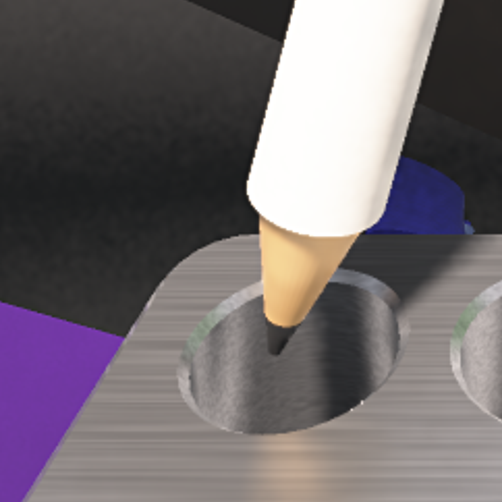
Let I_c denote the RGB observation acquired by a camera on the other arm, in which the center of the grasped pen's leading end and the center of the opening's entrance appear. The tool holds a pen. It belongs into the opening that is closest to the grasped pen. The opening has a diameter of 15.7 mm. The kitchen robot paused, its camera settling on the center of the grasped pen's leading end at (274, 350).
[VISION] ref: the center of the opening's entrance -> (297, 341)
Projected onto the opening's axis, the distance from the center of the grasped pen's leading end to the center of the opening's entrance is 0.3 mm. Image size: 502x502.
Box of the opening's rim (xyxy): [188, 274, 399, 424]
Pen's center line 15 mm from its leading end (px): (323, 170)
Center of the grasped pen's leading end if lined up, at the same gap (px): (297, 338)

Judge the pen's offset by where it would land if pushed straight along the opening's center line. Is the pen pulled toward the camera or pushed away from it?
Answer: pulled

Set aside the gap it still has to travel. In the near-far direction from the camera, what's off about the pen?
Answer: It's too near the camera.
